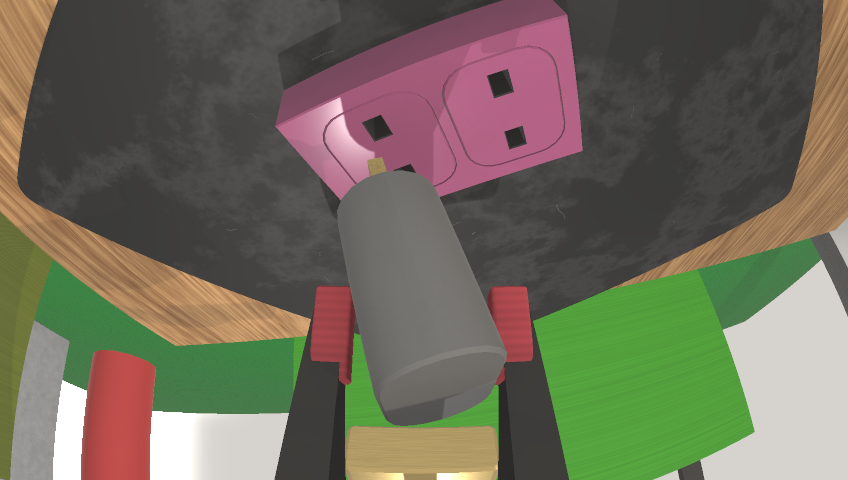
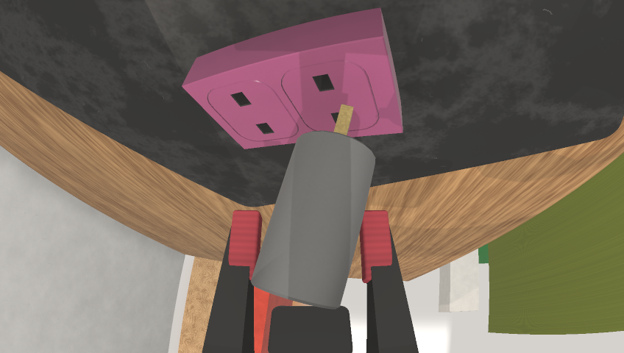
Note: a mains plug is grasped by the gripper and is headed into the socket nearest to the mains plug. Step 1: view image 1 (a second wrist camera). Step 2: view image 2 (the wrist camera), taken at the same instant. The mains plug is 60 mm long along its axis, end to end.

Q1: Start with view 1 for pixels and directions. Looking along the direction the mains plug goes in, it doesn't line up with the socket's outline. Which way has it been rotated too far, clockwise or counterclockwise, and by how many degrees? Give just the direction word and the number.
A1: clockwise 21
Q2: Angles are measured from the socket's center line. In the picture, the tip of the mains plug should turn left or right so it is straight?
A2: right
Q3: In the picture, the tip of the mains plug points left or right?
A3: left
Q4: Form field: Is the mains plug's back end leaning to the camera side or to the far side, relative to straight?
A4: The back end leans 6° to the camera side.
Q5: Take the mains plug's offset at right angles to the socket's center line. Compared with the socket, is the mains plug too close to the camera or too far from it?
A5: Too far
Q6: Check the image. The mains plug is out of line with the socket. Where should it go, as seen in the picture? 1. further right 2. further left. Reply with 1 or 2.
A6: 1
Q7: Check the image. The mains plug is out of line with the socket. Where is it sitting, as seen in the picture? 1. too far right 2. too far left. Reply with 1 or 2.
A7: 2
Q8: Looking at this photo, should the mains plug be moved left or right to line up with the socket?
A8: It should be moved right.
